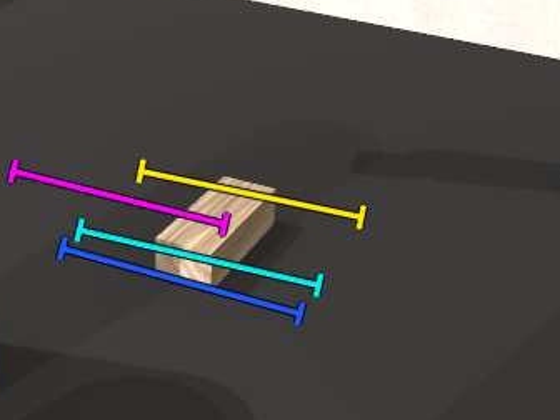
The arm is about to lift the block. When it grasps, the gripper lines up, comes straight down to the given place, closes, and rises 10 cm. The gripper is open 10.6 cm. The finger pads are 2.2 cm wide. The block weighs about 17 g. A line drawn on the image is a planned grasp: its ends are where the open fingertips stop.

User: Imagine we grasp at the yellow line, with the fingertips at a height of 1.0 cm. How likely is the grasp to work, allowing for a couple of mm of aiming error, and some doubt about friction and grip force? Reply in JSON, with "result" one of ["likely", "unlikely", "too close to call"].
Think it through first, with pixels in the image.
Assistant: Open fingertips: (140, 171) and (361, 217)
Way in: clear.
The fingers overlap it by 0.8 cm from their tips.
Width at the pads: 2.4 cm
Once gripped, the pads press on it head-on.
Weight: about 17 g
Center of mass: (217, 230), 2.9 cm horizontally from the middle of where it's gripped
The pads can hold that.
Answer: {"result": "likely"}
